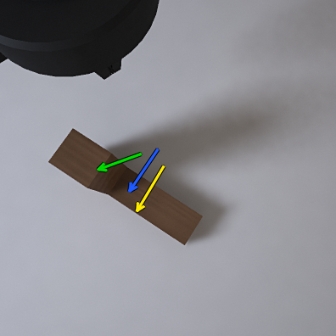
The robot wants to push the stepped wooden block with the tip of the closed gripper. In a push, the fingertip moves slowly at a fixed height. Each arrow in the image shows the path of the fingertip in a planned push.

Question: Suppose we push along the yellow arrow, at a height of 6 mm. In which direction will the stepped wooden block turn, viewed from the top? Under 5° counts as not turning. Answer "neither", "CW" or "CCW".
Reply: CW
